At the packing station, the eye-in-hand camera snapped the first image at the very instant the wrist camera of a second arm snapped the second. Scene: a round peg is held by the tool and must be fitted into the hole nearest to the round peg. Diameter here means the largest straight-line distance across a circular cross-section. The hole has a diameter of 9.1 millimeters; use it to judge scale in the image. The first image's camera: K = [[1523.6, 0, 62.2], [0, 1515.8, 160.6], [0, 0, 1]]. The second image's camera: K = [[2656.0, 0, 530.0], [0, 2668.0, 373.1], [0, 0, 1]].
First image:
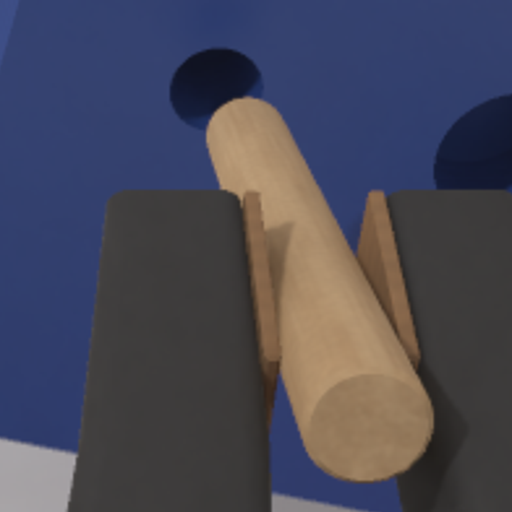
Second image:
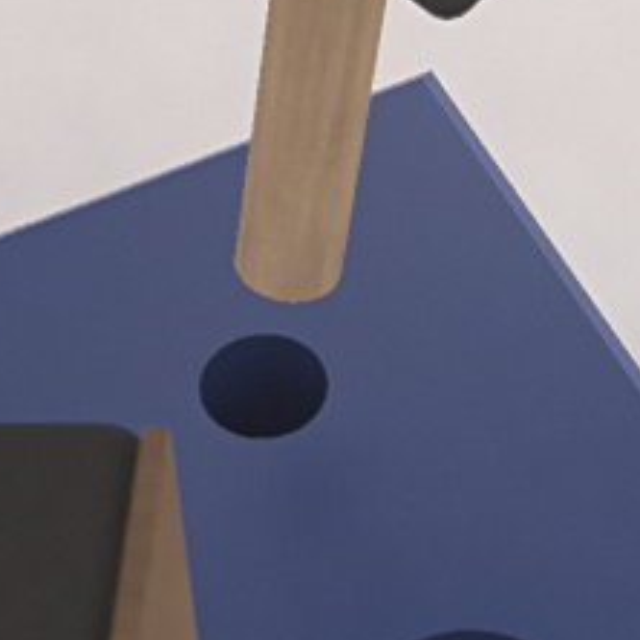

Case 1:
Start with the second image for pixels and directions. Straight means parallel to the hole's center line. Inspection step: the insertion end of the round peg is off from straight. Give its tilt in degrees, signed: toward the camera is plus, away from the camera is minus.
8.8°
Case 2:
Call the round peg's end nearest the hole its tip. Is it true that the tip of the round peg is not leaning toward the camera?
No
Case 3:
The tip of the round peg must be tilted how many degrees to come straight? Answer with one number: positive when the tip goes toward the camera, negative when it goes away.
-8.8°
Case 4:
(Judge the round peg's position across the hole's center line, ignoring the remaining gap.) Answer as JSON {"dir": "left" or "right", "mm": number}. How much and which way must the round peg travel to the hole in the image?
{"dir": "left", "mm": 2.2}
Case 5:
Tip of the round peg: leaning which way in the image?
Left
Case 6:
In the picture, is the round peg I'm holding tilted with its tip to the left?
Yes
